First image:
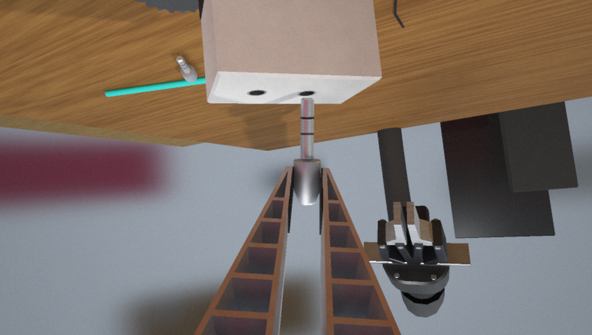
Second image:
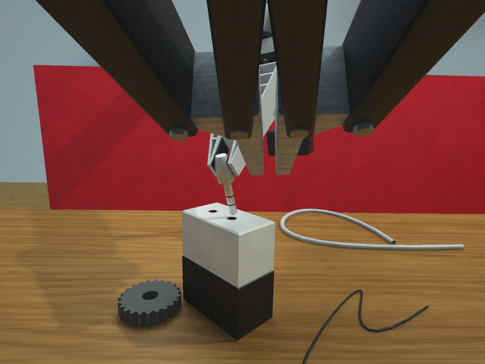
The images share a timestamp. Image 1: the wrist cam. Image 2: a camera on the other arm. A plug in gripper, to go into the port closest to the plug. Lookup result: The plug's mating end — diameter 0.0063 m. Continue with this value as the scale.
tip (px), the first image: x=307, y=97
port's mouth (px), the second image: x=231, y=218
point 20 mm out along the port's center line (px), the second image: x=231, y=194
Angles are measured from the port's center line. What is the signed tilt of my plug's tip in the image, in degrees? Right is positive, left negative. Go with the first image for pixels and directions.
6°
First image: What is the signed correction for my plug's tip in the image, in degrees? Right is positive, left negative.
-6°
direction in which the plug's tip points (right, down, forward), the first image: [0.00, -0.99, -0.17]
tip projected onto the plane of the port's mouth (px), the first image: x=306, y=91
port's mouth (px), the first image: x=306, y=93
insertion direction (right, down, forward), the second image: [-0.02, 0.98, 0.21]
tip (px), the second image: x=233, y=213
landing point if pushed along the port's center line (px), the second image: x=233, y=217
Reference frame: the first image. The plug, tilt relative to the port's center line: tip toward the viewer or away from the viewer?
toward
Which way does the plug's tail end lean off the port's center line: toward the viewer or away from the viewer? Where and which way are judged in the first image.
away
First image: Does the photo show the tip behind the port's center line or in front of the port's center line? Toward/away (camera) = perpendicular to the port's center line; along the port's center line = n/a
in front
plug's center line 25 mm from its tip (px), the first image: x=307, y=150
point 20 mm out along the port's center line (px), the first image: x=310, y=134
